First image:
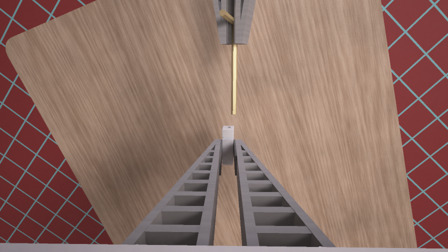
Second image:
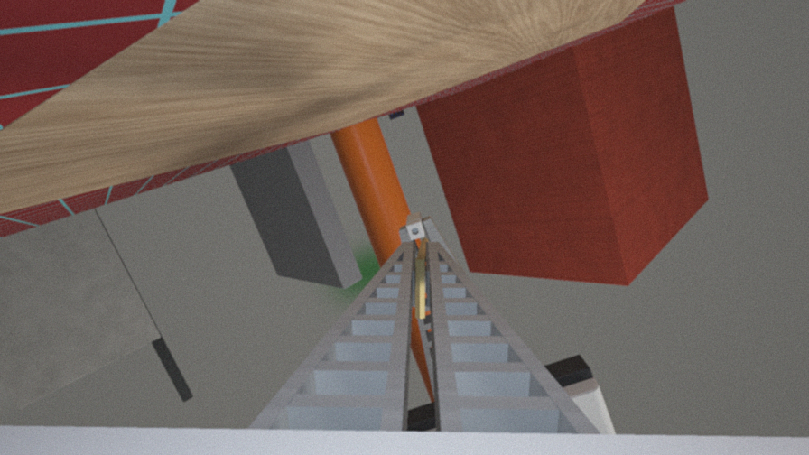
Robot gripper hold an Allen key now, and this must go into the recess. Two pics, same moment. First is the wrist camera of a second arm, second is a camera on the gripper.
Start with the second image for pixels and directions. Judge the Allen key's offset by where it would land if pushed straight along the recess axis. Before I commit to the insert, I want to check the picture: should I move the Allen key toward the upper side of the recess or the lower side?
Move it toward the upper side in the picture.

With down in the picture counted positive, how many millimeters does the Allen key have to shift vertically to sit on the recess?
-2 mm
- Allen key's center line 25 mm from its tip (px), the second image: [423, 250]
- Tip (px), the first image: [233, 114]
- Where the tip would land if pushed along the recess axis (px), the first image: [233, 129]
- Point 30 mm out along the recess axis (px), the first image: [227, 76]
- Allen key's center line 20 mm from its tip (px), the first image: [234, 78]

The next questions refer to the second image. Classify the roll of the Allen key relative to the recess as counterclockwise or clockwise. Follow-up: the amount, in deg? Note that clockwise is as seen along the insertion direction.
Unclear from this view: somewhere between 28.0° clockwise and 5.0° counterclockwise. I'd look again from closer, or from another side.

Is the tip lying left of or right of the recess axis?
Right

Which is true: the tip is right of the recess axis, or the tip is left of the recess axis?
Right

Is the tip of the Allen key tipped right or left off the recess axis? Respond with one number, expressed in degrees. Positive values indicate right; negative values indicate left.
2.6
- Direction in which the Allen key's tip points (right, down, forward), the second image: [0.08, -0.11, 0.99]
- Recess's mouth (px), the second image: [415, 231]
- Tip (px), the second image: [425, 241]
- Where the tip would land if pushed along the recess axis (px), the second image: [424, 236]

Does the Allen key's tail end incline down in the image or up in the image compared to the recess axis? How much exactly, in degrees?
7.6° up

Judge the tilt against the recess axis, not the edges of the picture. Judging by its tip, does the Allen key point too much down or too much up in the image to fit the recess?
down
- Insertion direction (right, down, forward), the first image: [0.01, 0.96, 0.29]
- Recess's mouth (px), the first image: [228, 127]
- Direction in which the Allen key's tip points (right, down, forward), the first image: [0.00, 0.99, 0.15]

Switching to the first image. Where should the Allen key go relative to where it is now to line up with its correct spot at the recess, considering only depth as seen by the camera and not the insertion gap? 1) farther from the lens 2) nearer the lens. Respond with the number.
1

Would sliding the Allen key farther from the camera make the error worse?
No
